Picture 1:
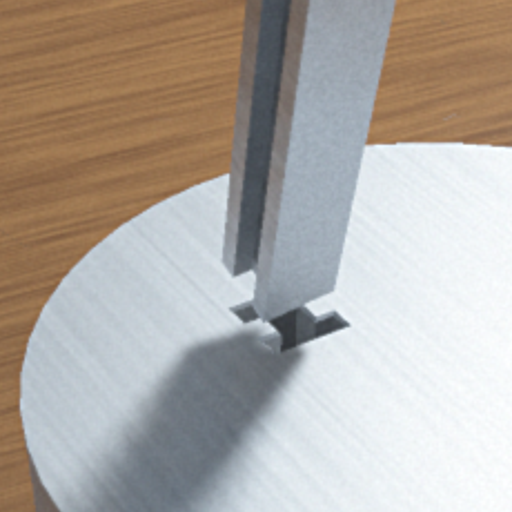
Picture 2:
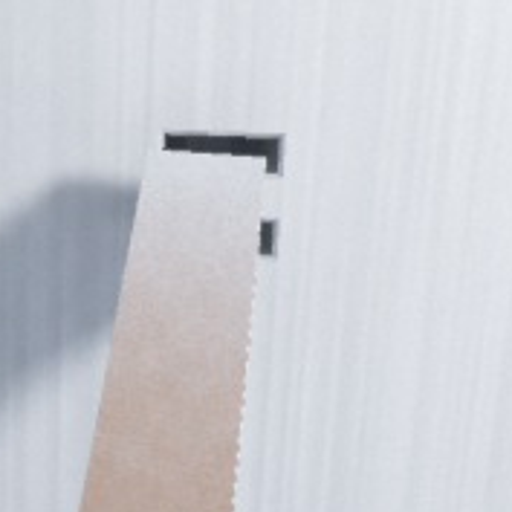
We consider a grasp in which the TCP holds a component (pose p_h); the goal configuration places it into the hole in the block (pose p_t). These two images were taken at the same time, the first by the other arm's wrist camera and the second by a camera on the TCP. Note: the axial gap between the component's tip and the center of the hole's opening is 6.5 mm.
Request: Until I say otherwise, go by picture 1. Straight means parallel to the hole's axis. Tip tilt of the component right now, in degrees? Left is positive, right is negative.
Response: +5°
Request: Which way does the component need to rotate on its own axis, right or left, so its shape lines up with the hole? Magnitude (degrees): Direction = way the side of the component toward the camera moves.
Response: 0°
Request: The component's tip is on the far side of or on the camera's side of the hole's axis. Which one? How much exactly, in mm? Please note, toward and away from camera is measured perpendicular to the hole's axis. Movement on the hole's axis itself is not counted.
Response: camera's side, 0.5 mm
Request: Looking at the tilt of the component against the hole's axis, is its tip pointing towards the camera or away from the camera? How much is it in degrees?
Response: away, 18°
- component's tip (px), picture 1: (277, 279)
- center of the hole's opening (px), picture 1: (289, 317)
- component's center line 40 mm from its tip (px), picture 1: (311, 57)
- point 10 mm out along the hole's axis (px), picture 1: (290, 256)
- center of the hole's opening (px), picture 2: (218, 196)
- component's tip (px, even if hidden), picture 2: (204, 203)
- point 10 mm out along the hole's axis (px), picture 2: (223, 217)
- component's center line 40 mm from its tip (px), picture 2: (171, 444)
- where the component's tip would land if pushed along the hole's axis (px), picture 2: (201, 190)
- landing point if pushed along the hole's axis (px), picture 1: (276, 318)
